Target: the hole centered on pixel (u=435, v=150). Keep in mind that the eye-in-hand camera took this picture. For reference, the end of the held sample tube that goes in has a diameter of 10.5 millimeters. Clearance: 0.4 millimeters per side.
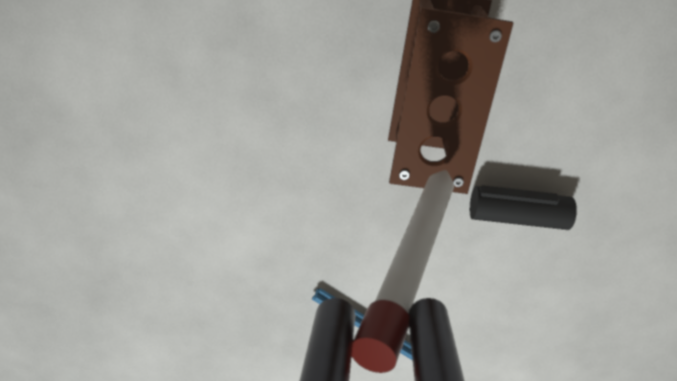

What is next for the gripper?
Swing the held sample tube's rear end 17 degrees to the right, pivoting on its tip. Shift the held sample tube 2.0 mm to the left and 8.4 mm toward the viewer. Then push it straight in.
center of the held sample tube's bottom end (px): [445, 172]
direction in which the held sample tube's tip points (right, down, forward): [0.29, -0.51, 0.81]
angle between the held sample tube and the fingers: 24 degrees
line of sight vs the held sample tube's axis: 32 degrees
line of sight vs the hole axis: 26 degrees
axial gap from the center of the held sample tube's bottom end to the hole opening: 4.4 mm
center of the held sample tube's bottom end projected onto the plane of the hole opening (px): [443, 167]
